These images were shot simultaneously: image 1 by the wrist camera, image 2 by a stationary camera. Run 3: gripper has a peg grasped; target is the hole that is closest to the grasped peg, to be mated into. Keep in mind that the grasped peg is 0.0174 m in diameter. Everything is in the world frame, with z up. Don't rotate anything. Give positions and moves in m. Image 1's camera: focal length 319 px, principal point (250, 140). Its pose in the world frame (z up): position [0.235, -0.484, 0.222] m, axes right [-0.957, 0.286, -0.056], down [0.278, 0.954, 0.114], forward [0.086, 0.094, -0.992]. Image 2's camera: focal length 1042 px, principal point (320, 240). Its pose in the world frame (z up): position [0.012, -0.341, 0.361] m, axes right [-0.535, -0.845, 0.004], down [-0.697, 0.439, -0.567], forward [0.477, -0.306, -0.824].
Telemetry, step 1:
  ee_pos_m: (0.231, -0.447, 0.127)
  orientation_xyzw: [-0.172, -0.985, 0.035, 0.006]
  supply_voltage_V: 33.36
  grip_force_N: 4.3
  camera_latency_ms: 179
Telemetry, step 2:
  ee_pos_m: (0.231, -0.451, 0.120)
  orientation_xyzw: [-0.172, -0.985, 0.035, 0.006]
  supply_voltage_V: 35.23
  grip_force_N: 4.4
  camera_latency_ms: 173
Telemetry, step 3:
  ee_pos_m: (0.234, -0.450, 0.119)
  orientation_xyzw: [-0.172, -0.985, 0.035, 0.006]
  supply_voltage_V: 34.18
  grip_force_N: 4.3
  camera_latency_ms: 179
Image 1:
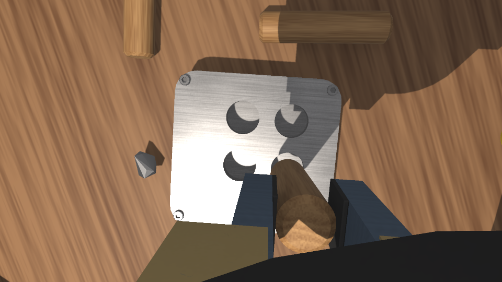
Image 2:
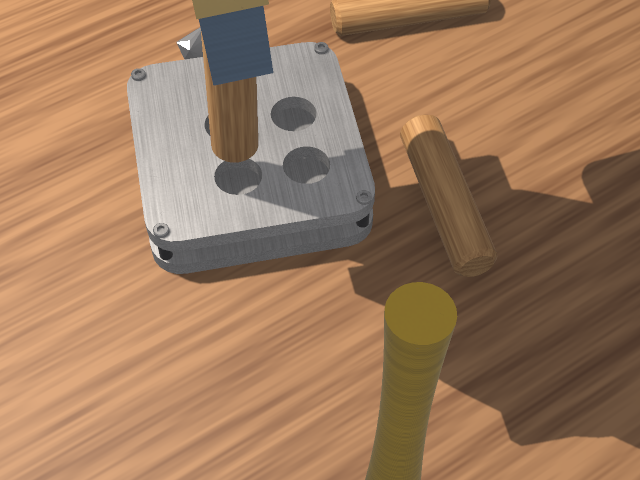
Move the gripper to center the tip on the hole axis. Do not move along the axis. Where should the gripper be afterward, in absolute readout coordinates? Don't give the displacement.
(0.233, -0.450, 0.119)
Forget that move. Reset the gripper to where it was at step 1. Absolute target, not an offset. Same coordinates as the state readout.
(0.231, -0.447, 0.127)
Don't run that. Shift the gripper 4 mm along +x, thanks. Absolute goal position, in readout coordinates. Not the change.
(0.238, -0.450, 0.119)
